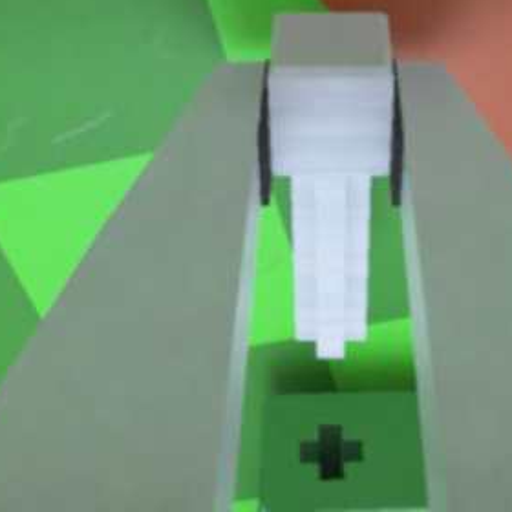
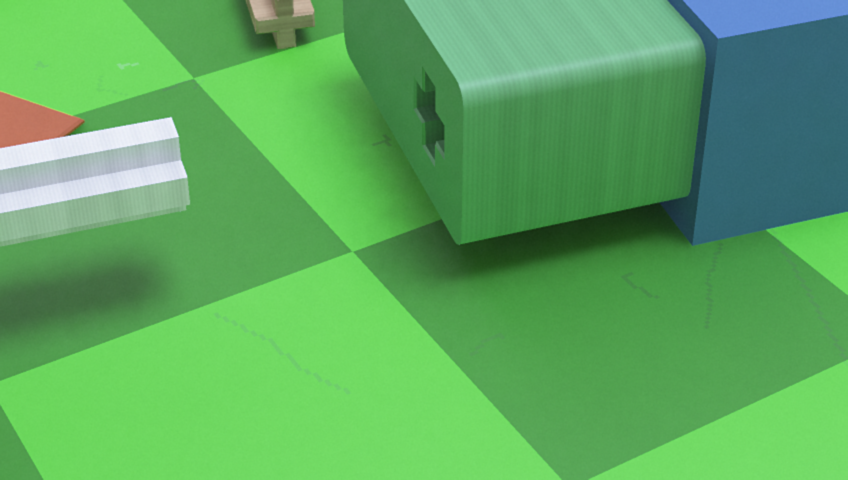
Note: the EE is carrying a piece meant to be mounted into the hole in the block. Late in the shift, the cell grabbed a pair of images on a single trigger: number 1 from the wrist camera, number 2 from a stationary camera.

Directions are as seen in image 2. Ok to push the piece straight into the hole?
Yes. It's lined up and straight, so guide it straight in.
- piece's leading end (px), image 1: x=330, y=330
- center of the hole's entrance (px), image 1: x=330, y=450
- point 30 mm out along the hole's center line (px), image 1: x=330, y=345
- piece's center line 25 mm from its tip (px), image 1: x=330, y=221
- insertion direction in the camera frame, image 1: [0.00, 0.84, 0.55]
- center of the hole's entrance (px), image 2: x=428, y=117
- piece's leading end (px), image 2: x=178, y=164
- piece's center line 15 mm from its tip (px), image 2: x=62, y=186
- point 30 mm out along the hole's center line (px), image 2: x=209, y=158
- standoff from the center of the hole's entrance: 34.0 mm
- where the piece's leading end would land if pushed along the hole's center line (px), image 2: x=428, y=116
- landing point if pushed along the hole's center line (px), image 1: x=330, y=450
